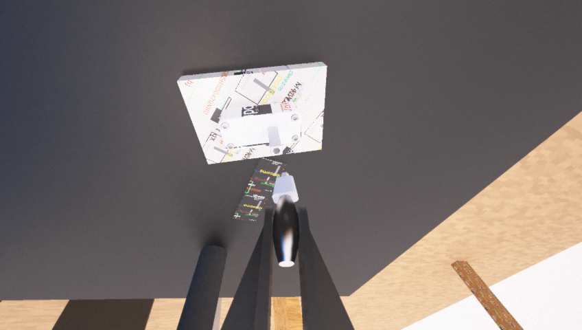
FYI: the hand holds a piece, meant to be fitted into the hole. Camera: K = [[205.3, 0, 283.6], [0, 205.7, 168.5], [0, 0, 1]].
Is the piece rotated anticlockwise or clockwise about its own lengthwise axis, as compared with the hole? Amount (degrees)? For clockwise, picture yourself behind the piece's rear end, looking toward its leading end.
Unclear from this view: probably between 12° clockwise and 28° anticlockwise. I'd look again from closer, or from another side.
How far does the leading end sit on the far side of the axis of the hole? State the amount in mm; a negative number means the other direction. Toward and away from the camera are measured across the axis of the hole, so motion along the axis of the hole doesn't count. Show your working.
Leading end at (284,174), hole at (276,150)
Gap along the axis ≈ 28.0 mm
Pushed straight in, it lands at (279,150)
Its miss has a component of 0.1 px nearer to the camera
Scale that way ≈ 1.12 px/mm
Offset = 0.1 / 1.12 = 0.1 mm
Answer: -0.1
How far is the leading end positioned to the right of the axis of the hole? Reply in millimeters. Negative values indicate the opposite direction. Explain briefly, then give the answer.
Leading end at (284,174), hole at (276,150)
Gap along the axis ≈ 28.0 mm
Pushed straight in, it lands at (279,150)
Its miss has a component of 3.3 px to the right
Scale that way ≈ 1.35 px/mm
Offset = 3.3 / 1.35 = 2.4 mm
Answer: 2.4
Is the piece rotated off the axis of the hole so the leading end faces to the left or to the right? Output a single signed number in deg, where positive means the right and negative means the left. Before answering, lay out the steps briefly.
Leading end at (284,174)
50 mm back along its center line: (286,249)
If it were straight, that would be at (300,247)
The difference has a component of 14.4 px to the left
At about 2.23 px/mm, that's 14.4 / 2.23 = 6.5 mm
Its rear end leans asin(6.5 / 50) = 7° that way, so its leading end points to the right
Answer: 7
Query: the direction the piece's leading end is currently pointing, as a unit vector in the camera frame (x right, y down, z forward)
[-0.01, -0.65, 0.76]
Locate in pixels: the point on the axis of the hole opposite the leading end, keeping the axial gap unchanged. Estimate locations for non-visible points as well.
(281,175)
